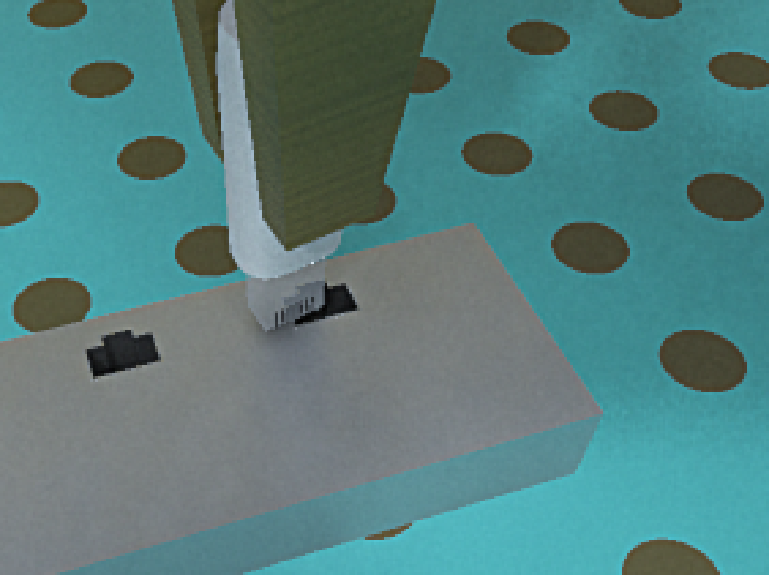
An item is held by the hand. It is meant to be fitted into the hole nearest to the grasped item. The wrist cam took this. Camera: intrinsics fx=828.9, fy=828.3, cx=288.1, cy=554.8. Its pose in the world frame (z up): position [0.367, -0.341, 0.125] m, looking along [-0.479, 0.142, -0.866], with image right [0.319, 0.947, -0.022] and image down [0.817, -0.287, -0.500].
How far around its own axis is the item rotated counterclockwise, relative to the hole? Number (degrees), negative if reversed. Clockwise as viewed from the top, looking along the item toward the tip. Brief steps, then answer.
Across its tip, its midline runs from (256, 319) to (313, 294)
Matched to the hole, that would run from (254, 314) to (315, 298)
So it's rolled about 10° counterclockwise
Answer: +10
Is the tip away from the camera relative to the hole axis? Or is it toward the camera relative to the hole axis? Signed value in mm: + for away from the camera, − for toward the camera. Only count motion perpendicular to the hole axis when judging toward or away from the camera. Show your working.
Tip at (285, 306), hole at (320, 304)
Gap along the axis ≈ 1.9 mm
Pushed straight in, it lands at (285, 315)
Its miss has a component of 10.3 px toward the camera
Scale that way ≈ 3.94 px/mm
Offset = 10.3 / 3.94 = 2.6 mm
Answer: -2.6
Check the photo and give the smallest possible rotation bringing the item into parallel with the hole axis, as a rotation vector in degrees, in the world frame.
[0, -6, 0]
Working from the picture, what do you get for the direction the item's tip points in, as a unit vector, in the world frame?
[-0.11, 0.00, -0.99]
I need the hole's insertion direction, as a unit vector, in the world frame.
[0.00, 0.00, -1.00]
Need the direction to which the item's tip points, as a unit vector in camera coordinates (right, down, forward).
[-0.01, 0.40, 0.91]
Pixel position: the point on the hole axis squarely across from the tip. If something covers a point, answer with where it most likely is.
(320, 296)
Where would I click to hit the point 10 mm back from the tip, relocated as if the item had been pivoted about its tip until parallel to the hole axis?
(283, 262)
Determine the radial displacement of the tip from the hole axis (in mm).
7.0 mm
